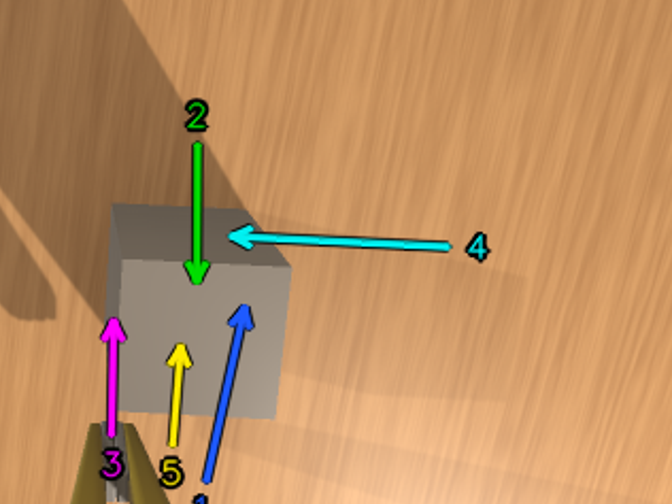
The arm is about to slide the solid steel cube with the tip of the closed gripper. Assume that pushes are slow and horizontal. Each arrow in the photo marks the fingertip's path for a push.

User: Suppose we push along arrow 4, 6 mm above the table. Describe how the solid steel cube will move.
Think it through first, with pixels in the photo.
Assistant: The push goes from (447, 246) to (232, 236).
In the photo, it goes mostly left.
The center of mass is at (185, 300). Projected to the push's height, it's at (177, 280).
The push's line passes above the center of mass.
Pushing left, above the center of mass, turns it counterclockwise.
Answer: It slides, and turns counterclockwise by about 20° (seen from above).
